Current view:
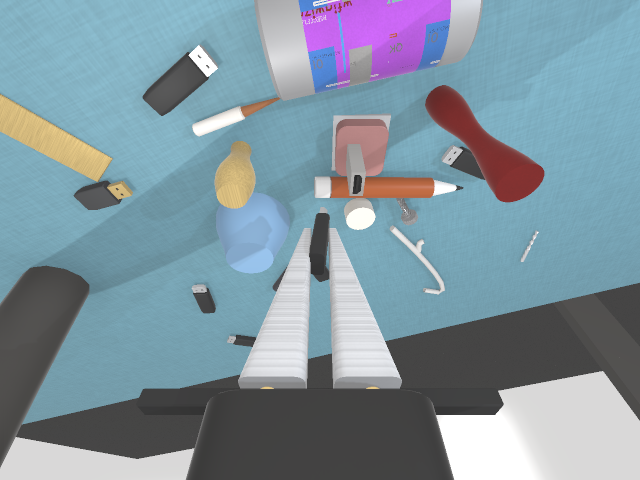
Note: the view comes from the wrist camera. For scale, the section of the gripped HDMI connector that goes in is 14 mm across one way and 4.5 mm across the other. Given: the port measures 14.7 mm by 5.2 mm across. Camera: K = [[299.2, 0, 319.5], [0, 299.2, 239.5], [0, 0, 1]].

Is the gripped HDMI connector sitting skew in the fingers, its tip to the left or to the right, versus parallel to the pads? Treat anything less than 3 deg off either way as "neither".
Right
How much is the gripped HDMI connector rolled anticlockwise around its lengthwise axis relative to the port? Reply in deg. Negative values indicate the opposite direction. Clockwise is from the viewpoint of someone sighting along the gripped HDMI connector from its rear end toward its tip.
0
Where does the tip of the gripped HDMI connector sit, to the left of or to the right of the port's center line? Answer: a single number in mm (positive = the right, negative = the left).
-23.7
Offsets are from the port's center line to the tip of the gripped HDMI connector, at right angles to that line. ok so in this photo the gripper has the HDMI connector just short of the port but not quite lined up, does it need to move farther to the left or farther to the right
farther to the right
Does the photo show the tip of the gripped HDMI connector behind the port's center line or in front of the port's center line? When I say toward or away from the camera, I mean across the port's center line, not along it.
Behind
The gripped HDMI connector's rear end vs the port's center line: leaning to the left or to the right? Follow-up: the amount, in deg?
4 deg left
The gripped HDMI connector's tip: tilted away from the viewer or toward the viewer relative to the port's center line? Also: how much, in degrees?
10 deg away
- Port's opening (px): [357, 184]
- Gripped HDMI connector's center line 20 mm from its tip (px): [321, 233]
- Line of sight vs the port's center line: 36 deg
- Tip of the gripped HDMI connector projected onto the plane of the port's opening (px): [323, 206]
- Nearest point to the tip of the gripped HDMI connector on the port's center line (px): [359, 194]
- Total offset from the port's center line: 28.2 mm
